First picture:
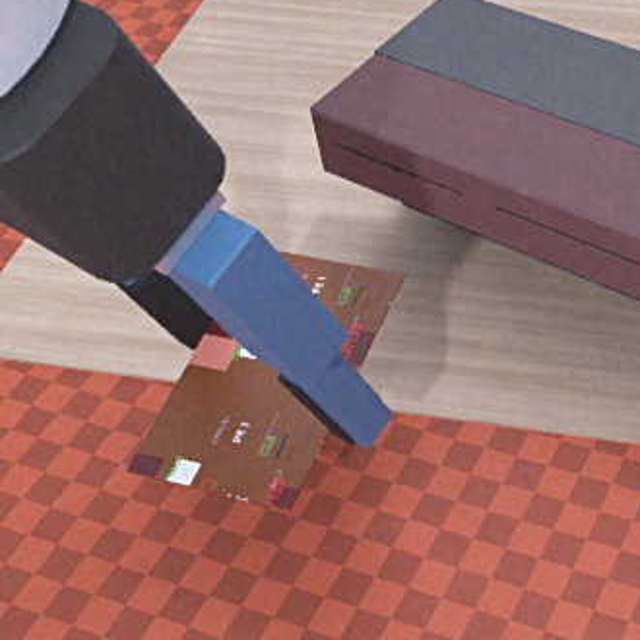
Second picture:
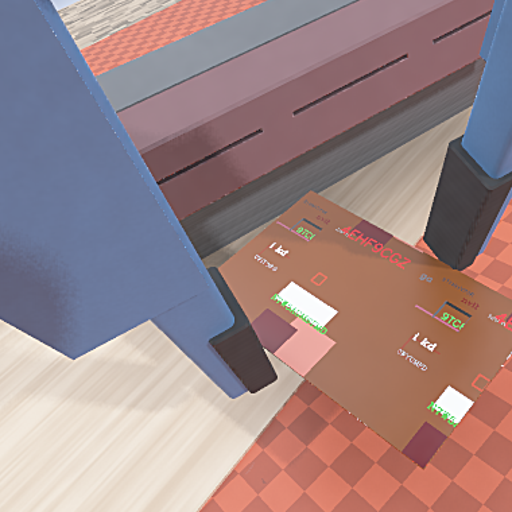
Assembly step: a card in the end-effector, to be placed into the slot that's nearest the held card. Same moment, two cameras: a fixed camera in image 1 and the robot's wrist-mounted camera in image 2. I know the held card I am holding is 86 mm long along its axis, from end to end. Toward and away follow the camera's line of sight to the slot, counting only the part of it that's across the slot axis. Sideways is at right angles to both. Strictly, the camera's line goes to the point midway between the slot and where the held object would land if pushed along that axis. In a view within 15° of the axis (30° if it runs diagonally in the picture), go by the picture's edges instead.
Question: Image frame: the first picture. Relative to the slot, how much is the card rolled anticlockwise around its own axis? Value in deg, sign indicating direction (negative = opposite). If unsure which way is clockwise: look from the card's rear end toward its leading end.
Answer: 0
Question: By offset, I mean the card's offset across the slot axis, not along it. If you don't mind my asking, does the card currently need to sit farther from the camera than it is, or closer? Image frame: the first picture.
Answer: closer
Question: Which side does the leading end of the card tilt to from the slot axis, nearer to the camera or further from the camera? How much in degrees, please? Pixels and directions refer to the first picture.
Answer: 3 degrees further
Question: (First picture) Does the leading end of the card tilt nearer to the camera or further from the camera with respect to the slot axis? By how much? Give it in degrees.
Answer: 3 degrees further
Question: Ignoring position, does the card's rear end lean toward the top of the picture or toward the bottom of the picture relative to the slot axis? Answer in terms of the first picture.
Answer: down
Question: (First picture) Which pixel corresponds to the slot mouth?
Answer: (396, 169)
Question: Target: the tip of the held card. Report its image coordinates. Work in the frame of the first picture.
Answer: (329, 260)
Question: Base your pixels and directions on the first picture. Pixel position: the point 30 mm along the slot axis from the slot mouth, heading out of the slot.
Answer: (339, 221)
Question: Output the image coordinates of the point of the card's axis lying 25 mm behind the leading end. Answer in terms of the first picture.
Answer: (296, 322)
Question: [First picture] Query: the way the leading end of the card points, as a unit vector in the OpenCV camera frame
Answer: [0.29, -0.74, 0.61]
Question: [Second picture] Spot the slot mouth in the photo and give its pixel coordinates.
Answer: (197, 164)
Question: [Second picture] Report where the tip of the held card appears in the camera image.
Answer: (254, 238)
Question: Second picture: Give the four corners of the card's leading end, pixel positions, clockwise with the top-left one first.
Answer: (194, 287), (307, 192), (308, 194), (195, 289)
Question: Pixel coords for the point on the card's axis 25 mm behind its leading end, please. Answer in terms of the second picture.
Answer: (310, 274)
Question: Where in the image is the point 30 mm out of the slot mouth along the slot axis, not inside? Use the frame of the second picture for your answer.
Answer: (232, 198)
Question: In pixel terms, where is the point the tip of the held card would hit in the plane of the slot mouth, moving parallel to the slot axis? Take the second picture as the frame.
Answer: (209, 191)
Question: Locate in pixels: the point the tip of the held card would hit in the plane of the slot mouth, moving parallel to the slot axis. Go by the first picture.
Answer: (400, 193)
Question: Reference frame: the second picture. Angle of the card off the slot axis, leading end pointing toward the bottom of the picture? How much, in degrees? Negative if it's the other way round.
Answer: -5
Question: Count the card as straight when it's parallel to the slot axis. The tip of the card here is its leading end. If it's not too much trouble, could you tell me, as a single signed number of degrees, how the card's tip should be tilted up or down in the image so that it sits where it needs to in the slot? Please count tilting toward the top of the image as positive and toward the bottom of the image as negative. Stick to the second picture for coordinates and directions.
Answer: -5°
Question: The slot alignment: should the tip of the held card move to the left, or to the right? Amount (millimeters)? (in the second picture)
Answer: 2.2 mm left
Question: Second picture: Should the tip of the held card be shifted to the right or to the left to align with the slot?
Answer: left
